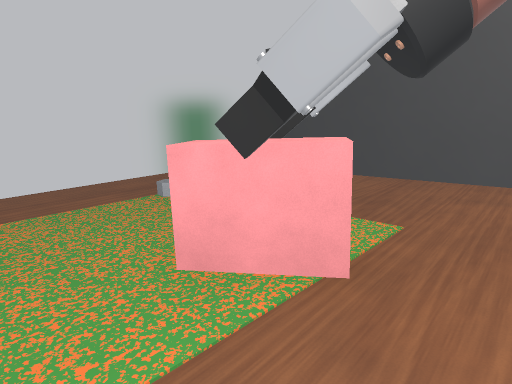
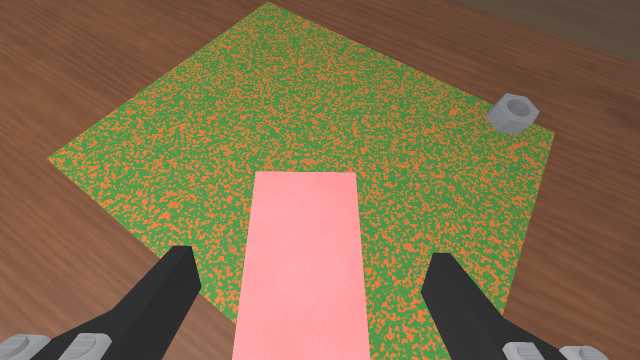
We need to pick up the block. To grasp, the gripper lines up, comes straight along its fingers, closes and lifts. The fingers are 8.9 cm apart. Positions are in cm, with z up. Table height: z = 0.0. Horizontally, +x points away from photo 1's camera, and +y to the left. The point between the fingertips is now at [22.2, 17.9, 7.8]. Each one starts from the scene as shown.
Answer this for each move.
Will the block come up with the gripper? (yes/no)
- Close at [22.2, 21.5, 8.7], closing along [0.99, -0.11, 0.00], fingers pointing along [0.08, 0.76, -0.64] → no
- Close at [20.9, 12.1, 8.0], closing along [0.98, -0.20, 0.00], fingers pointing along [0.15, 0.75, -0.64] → no
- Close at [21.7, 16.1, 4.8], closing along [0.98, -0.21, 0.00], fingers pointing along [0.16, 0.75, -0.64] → yes
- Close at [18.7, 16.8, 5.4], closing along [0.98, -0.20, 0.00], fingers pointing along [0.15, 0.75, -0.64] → no
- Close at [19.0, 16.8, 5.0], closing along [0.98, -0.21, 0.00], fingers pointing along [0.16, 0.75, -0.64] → no
